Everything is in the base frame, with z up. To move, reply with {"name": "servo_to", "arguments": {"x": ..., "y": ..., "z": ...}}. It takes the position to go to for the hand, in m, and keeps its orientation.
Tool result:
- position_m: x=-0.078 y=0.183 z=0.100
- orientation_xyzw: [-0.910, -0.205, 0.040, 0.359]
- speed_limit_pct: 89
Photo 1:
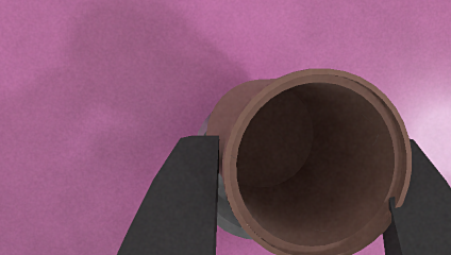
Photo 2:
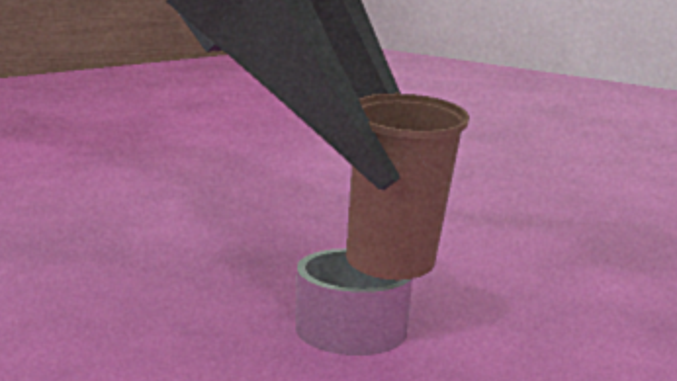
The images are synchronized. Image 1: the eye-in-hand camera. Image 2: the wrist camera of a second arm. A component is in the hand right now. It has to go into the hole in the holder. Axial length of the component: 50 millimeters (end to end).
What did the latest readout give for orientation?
[-0.910, -0.205, 0.040, 0.359]
